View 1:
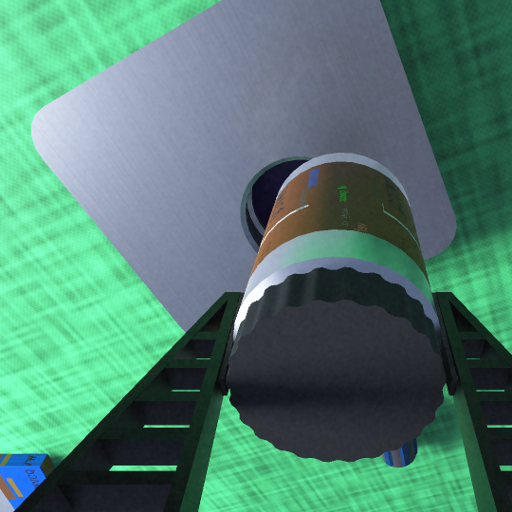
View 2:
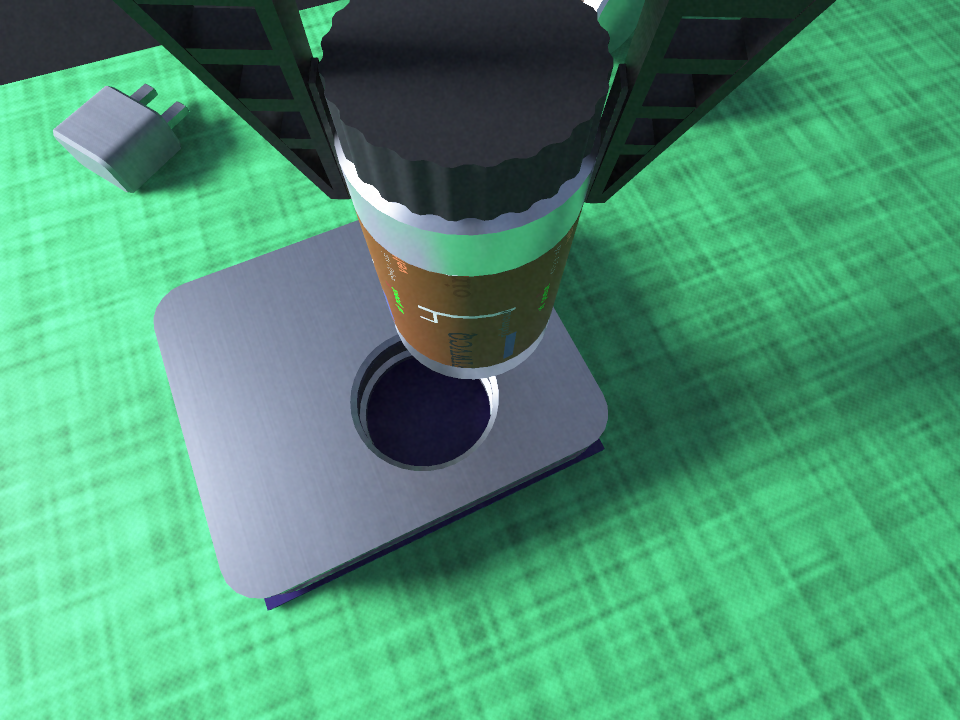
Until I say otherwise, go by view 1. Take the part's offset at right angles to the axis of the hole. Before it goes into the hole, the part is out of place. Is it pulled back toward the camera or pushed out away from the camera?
Pulled back
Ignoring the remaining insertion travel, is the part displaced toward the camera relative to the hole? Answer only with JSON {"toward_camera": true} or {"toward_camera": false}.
{"toward_camera": true}
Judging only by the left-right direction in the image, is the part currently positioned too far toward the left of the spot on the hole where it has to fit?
No
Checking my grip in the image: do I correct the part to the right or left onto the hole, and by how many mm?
Left, 15.0 mm
